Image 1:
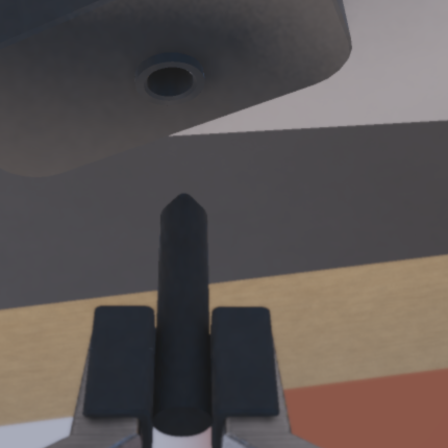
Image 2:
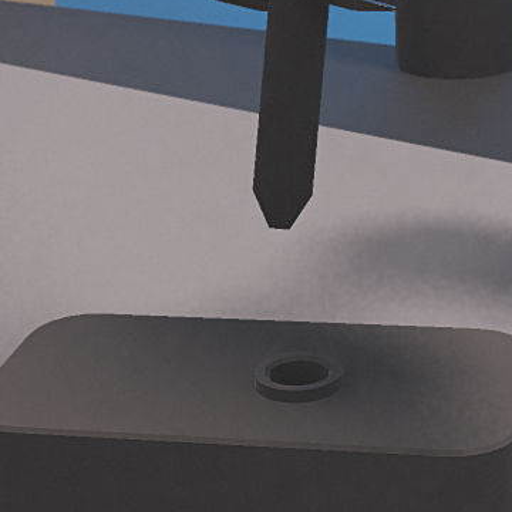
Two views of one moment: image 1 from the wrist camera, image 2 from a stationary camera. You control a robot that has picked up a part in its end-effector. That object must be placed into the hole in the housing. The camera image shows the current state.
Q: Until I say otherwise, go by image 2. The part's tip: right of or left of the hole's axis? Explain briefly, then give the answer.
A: Tip at (279, 228), hole at (298, 370)
Gap along the axis ≈ 26.9 mm
Pushed straight in, it lands at (288, 377)
Its miss has a component of 10.4 px left
Scale that way ≈ 5.86 px/mm
Offset = 10.4 / 5.86 = 1.8 mm
Answer: left
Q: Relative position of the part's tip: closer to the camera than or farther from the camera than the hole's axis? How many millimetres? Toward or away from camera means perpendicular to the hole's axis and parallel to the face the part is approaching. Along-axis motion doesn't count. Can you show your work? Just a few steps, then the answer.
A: Image 2: tip at (279, 228), hole at (298, 370)
Image 1: tip at (184, 199), hole at (170, 84)
Let g be the gap along the axis, d the offset away from image 2's camera, and s the offset to the right in image 2
s ≈ -1.8 mm
In image 2 it looks 23.1 mm out along the axis: 0.9 g + 0.44 d = 23.1
In image 1 it looks 23.4 mm out along the axis: 0.8 g - 0.48 d - 0.36 s = 23.4
Solving: g = 26.9 mm, d = -2.5 mm
Answer: closer, 2.5 mm
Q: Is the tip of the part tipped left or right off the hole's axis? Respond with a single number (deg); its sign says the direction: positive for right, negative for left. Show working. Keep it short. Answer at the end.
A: Tip at (279, 228)
30 mm back along its center line: (295, 42)
If it were straight, that would be at (267, 46)
The difference has a component of 28.3 px right
At about 6.35 px/mm, that's 28.3 / 6.35 = 4.5 mm
Its tail end leans asin(4.5 / 30) = 9° that way, so its tip points left
Answer: -9
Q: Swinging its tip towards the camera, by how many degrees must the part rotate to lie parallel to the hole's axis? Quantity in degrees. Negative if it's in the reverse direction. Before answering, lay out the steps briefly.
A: If it were straight, the part would be seen about 69° from end-on
It's seen about 89° from end-on
Its tail end leans 89 - 69 = 20° farther from the camera, so its tip points closer to the camera
Answer: -20
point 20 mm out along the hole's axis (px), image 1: (179, 163)
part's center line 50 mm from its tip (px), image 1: (182, 399)
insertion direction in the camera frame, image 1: [-0.13, -0.94, 0.32]
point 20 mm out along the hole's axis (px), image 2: (292, 261)
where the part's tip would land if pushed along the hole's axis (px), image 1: (171, 93)
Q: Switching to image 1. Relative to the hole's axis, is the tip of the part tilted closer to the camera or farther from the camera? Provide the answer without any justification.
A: farther
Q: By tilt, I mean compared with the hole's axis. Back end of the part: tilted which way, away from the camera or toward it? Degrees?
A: Toward the camera, 21°
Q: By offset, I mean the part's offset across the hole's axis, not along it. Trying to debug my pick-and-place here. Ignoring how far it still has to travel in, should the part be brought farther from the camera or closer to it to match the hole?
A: Closer
